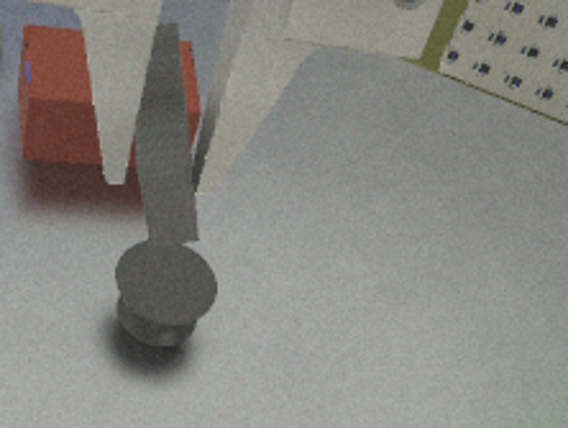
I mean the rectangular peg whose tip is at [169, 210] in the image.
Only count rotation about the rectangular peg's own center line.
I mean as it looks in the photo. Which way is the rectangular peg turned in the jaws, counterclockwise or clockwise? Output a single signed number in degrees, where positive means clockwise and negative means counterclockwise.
-17.9
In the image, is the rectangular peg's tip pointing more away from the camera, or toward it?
Toward
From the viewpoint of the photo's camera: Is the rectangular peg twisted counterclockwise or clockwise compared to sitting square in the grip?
Counterclockwise
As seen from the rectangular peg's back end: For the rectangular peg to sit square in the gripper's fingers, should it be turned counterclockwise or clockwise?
Counterclockwise
